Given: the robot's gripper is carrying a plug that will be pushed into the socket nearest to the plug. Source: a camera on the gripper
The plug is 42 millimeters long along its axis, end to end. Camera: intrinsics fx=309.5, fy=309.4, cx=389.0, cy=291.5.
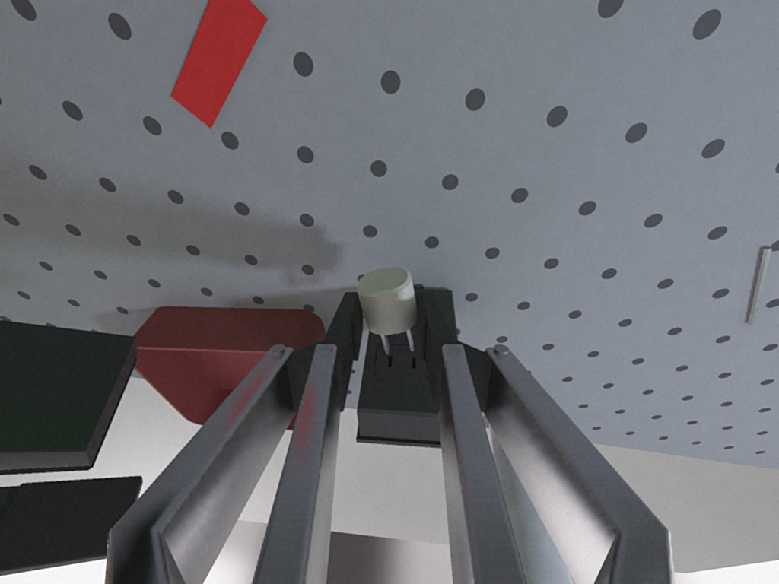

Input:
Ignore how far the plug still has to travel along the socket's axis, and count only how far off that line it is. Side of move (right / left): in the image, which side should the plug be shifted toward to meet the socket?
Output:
Right
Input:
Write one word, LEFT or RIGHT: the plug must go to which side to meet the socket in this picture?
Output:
RIGHT
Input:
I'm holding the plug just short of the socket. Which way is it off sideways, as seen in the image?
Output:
Left.
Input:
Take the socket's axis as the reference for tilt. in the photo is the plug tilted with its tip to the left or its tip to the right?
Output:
right
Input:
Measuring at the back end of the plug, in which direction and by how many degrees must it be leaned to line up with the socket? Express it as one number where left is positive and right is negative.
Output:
-11.9°
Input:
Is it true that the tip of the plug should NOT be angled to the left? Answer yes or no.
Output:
no
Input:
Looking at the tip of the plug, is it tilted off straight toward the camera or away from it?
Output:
Toward
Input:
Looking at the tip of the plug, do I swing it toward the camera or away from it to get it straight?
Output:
Away
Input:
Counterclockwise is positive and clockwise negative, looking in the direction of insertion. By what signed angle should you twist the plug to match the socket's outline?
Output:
-3.9°
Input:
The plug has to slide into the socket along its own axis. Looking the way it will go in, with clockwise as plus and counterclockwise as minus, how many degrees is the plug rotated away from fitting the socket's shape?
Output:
-3.9°
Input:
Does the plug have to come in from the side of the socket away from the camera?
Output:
Yes
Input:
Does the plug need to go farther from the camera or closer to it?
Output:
Closer to the camera, by 2.1 mm.
